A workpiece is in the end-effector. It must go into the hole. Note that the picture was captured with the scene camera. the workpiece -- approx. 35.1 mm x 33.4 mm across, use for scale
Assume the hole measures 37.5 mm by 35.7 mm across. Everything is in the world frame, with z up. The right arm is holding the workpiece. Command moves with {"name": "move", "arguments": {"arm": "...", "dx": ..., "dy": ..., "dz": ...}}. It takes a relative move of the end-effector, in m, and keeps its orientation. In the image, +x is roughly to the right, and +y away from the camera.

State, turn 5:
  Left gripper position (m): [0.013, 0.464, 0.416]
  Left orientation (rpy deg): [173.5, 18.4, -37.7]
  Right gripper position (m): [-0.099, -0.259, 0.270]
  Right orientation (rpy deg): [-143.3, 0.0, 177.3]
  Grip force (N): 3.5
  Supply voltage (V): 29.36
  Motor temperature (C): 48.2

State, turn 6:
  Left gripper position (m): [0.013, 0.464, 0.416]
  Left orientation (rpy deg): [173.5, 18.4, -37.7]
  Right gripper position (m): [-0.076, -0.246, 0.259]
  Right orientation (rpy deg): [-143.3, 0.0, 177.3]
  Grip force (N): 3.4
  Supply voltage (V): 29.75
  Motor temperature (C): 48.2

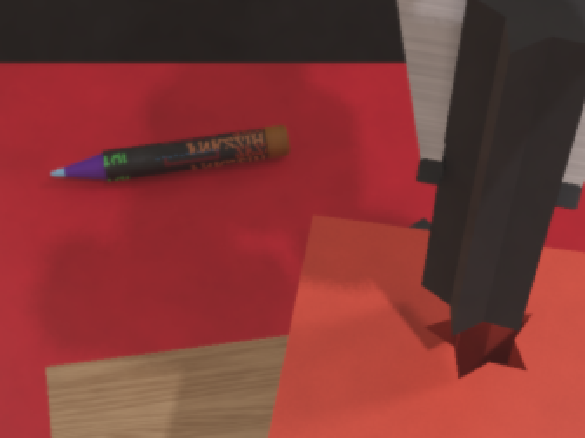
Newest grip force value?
3.4 N
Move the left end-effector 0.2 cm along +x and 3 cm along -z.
{"name": "move", "arguments": {"arm": "left", "dx": 0.002, "dy": 0.000, "dz": -0.030}}
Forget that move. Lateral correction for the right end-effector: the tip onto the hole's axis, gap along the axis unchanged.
{"name": "move", "arguments": {"arm": "right", "dx": 0.004, "dy": -0.001, "dz": 0.000}}
